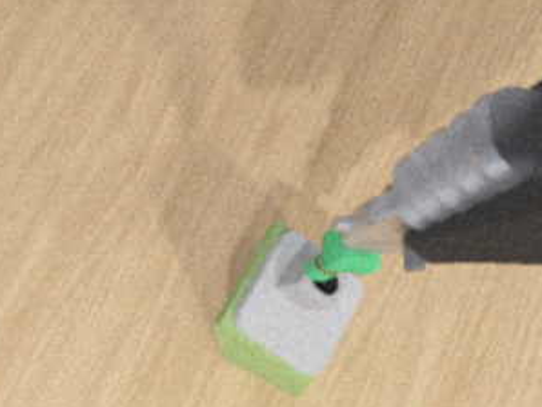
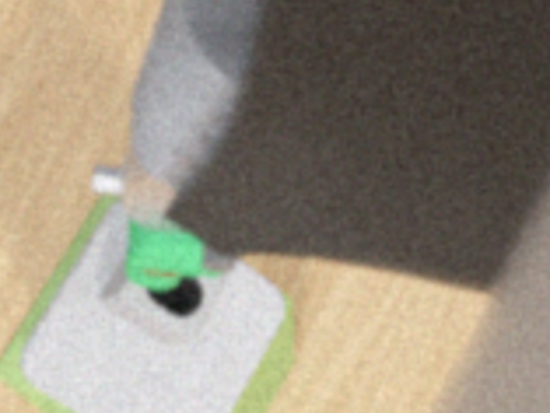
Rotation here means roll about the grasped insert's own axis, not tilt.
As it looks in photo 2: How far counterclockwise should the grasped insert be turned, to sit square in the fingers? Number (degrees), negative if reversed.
-26
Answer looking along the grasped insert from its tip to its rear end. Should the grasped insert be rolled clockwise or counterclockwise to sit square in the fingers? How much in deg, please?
counterclockwise, 26 deg
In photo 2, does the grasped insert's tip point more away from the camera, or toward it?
away
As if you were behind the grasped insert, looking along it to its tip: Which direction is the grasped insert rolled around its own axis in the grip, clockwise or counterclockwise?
counterclockwise
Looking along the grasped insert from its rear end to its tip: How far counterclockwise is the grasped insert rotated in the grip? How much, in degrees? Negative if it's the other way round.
26
